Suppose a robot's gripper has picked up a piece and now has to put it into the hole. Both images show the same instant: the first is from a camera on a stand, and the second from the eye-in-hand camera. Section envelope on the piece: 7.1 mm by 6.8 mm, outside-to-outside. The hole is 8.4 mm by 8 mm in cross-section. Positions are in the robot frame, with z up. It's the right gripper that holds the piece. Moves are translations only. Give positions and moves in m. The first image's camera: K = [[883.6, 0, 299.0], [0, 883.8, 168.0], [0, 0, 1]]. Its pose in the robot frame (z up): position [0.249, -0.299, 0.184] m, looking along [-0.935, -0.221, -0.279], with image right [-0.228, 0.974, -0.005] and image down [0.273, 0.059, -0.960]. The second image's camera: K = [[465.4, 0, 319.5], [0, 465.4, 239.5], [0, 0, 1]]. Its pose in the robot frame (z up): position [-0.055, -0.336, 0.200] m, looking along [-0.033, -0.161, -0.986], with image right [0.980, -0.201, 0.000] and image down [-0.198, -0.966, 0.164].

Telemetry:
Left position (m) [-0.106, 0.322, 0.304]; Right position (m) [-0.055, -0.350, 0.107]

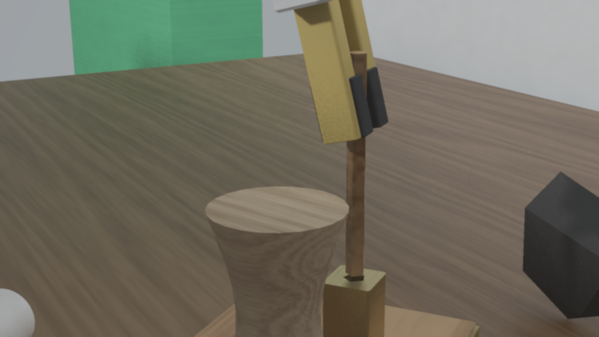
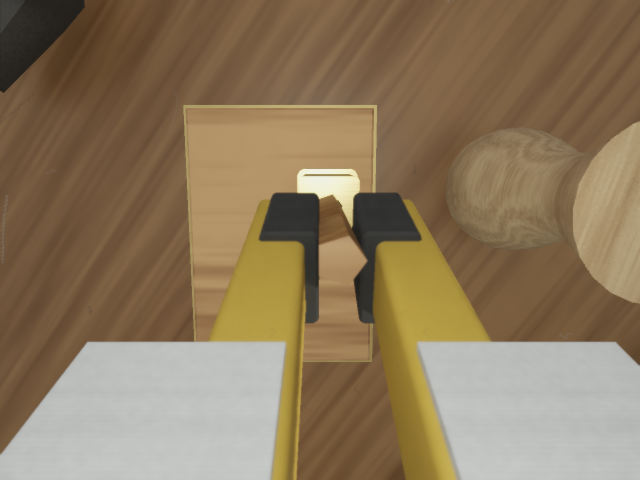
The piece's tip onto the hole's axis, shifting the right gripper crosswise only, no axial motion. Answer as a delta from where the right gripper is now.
[0.000, 0.000, 0.000]
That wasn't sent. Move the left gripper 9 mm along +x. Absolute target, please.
[-0.097, 0.322, 0.304]
